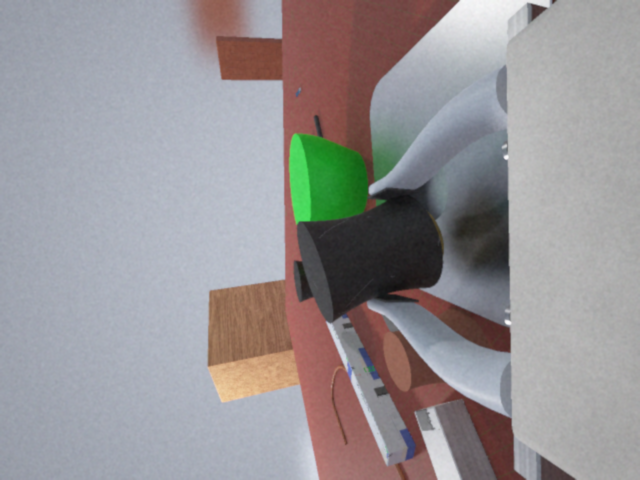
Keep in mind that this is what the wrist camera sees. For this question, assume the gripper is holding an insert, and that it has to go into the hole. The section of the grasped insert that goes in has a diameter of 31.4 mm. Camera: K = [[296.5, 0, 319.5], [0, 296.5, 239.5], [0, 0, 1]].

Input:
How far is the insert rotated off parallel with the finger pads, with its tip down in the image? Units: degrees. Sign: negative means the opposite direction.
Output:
-18
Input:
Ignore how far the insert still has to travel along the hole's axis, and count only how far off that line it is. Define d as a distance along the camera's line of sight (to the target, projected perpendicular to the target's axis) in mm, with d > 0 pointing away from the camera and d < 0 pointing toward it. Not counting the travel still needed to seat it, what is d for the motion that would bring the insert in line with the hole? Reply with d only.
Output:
9
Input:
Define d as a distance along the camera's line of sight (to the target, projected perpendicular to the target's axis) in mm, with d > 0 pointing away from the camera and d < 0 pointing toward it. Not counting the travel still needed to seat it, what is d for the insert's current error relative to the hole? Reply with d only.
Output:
-9
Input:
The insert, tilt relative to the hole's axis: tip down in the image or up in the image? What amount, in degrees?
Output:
up, 9 degrees
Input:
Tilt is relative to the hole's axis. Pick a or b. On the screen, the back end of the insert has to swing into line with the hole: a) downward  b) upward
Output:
b
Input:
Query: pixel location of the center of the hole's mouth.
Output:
[426, 190]
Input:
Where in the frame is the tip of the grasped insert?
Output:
[422, 237]
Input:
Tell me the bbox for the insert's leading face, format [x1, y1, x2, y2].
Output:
[405, 207, 444, 267]
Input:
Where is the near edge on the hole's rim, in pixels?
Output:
[447, 185]
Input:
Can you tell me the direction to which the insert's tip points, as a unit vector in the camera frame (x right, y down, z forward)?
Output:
[0.94, -0.27, 0.22]
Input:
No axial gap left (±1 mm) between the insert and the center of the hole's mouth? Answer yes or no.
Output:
no
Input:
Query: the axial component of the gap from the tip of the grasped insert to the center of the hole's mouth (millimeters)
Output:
10 mm
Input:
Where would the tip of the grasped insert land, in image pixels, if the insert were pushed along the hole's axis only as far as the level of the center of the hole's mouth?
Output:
[441, 235]
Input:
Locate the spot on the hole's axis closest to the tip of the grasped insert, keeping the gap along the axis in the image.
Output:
[408, 192]
